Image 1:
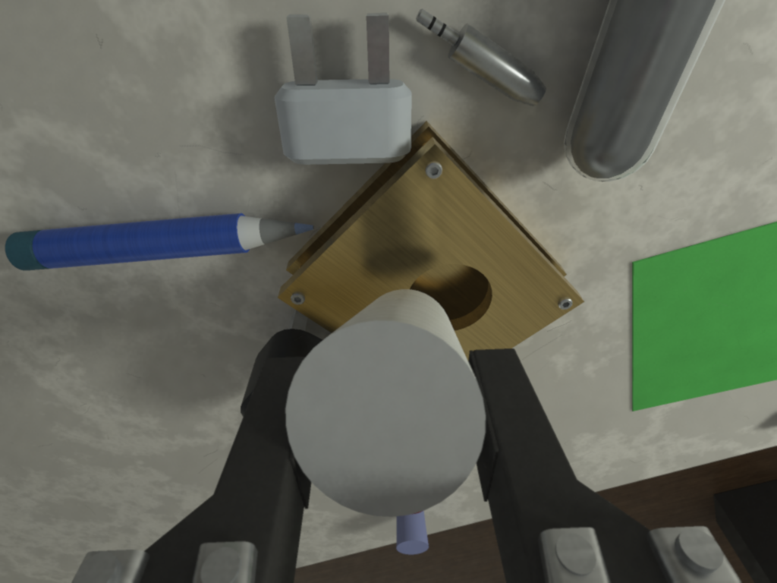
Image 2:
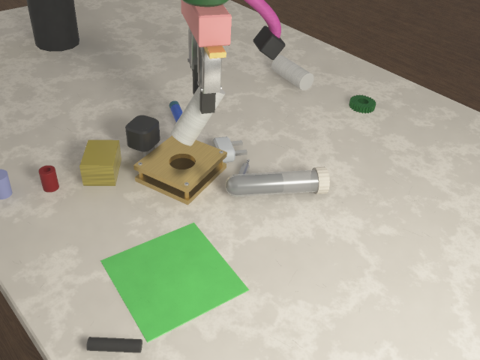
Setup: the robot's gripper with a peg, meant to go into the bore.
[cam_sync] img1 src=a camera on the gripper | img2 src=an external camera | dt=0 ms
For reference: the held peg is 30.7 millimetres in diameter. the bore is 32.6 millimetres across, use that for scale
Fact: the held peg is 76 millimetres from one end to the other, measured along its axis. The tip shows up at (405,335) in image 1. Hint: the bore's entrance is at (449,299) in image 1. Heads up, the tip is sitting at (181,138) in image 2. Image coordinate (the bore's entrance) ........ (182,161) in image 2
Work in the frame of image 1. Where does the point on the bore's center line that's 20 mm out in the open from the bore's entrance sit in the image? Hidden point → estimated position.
(457,335)
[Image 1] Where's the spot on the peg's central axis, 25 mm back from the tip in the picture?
(401,350)
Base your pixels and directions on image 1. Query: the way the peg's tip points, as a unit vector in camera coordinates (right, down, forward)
[0.08, -0.07, 0.99]
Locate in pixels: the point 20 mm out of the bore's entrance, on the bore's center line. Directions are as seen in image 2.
(181,148)
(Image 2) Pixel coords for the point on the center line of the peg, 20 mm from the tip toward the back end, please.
(190,125)
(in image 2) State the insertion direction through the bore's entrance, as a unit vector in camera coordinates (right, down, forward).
[-0.06, 0.78, 0.62]
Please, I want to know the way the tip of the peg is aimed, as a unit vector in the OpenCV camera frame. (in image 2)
[-0.55, 0.78, 0.31]
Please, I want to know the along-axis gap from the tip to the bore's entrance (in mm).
22.0
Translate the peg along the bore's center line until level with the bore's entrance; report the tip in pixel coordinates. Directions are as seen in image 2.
(182,152)
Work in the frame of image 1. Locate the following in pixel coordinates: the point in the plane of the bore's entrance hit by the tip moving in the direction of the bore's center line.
(401,295)
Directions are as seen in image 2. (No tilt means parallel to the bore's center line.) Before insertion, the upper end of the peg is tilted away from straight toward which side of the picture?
Right
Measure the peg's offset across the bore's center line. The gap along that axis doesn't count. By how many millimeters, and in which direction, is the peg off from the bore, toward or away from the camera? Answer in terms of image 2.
18.3 mm away from the camera
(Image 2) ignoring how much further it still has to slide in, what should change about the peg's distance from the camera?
make it closer
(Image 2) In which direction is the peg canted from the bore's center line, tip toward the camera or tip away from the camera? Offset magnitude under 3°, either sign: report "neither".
Toward
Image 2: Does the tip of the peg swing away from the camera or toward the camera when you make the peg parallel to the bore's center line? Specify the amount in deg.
12° away
